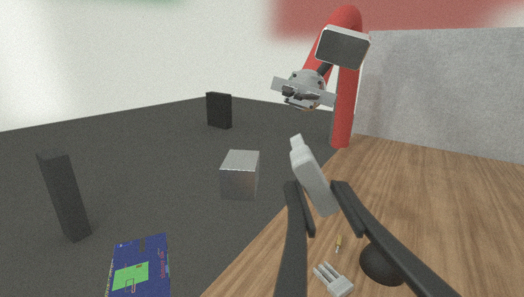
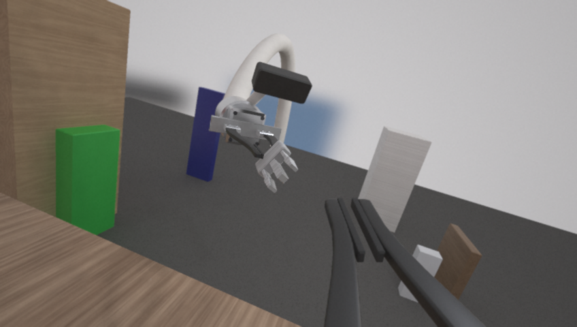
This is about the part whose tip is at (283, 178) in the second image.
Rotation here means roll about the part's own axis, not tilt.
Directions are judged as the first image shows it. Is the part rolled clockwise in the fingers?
no
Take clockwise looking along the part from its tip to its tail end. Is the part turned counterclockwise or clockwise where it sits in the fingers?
clockwise
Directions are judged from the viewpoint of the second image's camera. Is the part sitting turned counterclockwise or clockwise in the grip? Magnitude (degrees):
32° clockwise
